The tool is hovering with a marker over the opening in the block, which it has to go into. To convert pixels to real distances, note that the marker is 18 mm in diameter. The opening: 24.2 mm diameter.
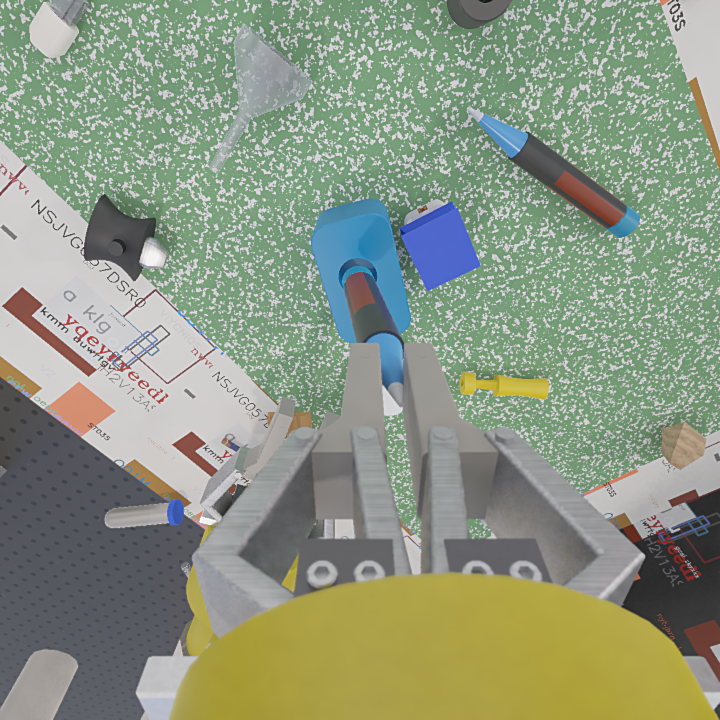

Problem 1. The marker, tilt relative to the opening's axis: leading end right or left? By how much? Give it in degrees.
6 degrees left

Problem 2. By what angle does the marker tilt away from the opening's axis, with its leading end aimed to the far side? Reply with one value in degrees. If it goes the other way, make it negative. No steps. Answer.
4

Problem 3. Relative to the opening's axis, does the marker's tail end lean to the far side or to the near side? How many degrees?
4 degrees to the near side

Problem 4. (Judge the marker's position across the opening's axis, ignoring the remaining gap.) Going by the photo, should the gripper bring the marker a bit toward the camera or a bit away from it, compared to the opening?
A bit away from the camera, 6.8 mm.

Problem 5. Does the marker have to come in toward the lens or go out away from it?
out
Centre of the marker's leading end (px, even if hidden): [357, 280]
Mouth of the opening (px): [357, 276]
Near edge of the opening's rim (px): [358, 258]
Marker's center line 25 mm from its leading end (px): [362, 295]
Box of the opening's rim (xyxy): [338, 258, 377, 294]
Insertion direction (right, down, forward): [0.00, -0.51, 0.86]
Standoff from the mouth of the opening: 24.9 mm
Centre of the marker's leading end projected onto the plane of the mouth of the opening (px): [357, 266]
